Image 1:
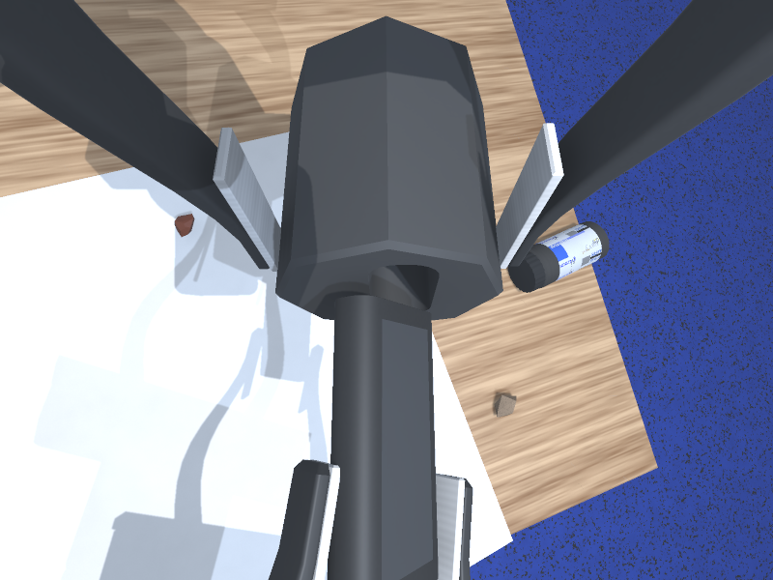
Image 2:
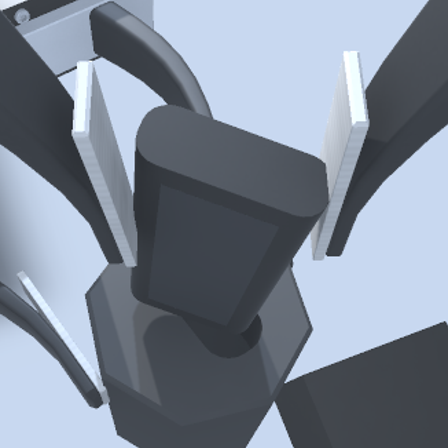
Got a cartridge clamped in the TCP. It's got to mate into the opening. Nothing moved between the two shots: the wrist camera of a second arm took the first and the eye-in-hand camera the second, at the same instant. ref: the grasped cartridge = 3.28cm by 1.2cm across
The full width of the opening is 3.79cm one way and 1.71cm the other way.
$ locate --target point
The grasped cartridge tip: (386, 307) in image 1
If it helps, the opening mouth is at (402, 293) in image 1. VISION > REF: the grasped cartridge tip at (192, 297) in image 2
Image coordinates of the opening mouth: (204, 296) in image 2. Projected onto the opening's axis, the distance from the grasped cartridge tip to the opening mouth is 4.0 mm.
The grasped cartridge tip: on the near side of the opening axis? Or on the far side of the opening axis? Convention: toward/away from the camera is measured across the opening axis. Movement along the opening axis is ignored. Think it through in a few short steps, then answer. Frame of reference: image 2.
Image 2: leading end at (192, 297), opening at (204, 296)
Image 1: leading end at (386, 307), opening at (402, 293)
Let g be the gap along the axis, d the offset away from image 2's camera, and s the offset to the right in image 2
s ≈ -3.1 mm
In image 2 it looks -0.7 mm out along the axis: 0.43 g + 0.9 d + 0.02 s = -0.7
In image 1 it looks 3.7 mm out along the axis: 0.94 g - 0.24 d + 0.24 s = 3.7
Solving: g = 4.1 mm, d = -2.6 mm
=> Near side
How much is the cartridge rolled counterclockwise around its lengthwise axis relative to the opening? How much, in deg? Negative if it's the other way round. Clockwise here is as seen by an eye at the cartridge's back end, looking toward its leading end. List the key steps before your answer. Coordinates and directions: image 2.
Across its leading end, its midline runs from (133, 276) to (251, 318)
Matched to the opening, that would run from (156, 249) to (230, 347)
So it's rolled about 35° counterclockwise
=> +35
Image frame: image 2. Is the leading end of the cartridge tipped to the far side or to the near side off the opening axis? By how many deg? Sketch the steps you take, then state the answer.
Leading end at (192, 297)
50 mm back along its center line: (221, 205)
If it were straight, that would be at (205, 182)
The difference has a component of 19.0 px to the near side
At about 4.48 px/mm, that's 19.0 / 4.48 = 4.2 mm
Its back end leans asin(4.2 / 50) = 5° that way, so its leading end points to the far side
=> 5° to the far side
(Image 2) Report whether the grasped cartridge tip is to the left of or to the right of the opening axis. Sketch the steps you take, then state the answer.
Leading end at (192, 297), opening at (204, 296)
Gap along the axis ≈ 4.0 mm
Pushed straight in, it lands at (192, 304)
Its miss has a component of 11.6 px left
Scale that way ≈ 3.74 px/mm
Offset = 11.6 / 3.74 = 3.1 mm
=> Left
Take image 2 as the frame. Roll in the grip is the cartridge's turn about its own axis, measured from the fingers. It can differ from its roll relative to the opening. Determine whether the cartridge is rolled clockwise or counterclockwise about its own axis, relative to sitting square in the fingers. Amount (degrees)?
19° clockwise
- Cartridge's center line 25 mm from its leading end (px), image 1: (387, 407)
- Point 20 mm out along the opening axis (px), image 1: (404, 369)
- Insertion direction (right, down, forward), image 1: [-0.01, -0.94, 0.35]
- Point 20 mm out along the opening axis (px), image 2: (210, 260)
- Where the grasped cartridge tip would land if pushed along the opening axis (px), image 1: (386, 293)
